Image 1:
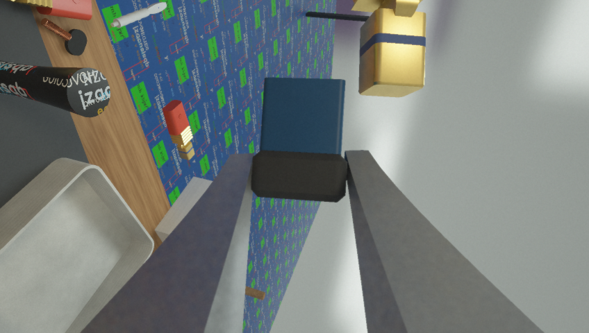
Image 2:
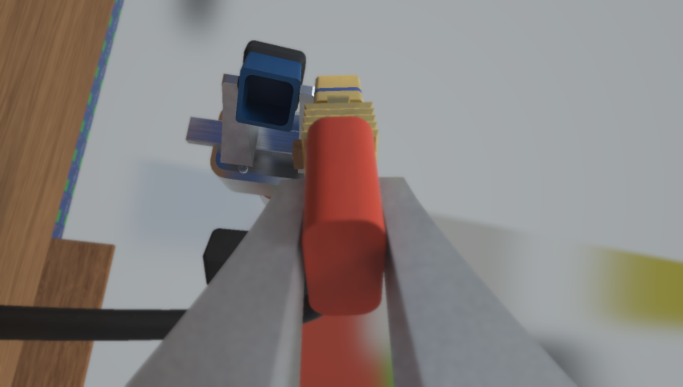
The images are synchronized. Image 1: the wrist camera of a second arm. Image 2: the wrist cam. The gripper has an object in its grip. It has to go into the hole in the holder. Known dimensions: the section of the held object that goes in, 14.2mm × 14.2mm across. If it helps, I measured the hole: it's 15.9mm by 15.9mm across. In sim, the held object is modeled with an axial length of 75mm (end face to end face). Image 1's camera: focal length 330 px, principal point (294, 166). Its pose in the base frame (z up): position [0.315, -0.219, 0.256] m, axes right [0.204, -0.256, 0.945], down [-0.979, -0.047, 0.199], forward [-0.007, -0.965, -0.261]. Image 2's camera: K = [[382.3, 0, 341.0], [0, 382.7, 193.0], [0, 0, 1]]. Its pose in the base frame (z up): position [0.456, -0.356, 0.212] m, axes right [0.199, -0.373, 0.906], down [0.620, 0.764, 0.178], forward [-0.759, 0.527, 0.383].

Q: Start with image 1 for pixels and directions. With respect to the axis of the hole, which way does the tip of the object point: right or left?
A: Right
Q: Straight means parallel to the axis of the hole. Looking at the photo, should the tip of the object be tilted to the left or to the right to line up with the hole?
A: To the left.
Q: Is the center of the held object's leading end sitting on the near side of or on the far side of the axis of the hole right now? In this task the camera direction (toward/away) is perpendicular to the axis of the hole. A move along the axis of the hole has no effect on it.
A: Far side
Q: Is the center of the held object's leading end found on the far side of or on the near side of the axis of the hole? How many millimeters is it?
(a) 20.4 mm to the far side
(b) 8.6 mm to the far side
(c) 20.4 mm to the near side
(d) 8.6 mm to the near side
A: b
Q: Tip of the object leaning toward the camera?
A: No
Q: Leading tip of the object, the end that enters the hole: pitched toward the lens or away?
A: Away
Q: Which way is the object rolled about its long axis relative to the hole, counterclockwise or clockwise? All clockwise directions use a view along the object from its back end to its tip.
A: Counterclockwise
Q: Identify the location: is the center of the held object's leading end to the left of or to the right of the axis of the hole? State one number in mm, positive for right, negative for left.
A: 22.0
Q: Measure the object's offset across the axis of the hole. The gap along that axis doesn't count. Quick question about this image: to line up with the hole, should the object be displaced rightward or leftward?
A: It should be displaced leftward.
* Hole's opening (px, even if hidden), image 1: (307, 89)
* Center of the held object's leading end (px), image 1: (389, 91)
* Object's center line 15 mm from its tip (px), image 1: (391, 37)
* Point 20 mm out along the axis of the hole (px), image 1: (311, 14)
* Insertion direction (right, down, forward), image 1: [-0.06, 1.00, -0.03]
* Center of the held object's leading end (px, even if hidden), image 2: (337, 95)
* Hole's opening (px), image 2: (267, 101)
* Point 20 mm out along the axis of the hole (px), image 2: (260, 128)
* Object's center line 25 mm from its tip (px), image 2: (339, 132)
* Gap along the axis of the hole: 2.2 mm
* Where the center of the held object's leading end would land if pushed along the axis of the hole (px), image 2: (337, 93)
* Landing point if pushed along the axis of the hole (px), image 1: (389, 99)
